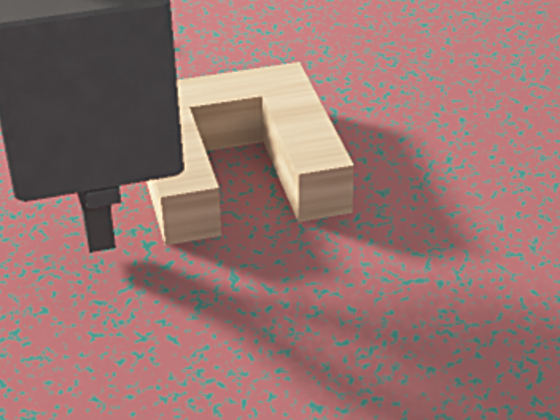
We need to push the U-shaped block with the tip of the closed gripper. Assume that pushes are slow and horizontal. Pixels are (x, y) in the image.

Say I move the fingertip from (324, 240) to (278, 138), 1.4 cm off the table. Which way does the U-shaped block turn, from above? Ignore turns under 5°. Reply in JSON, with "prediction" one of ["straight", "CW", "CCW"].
{"prediction": "CCW"}
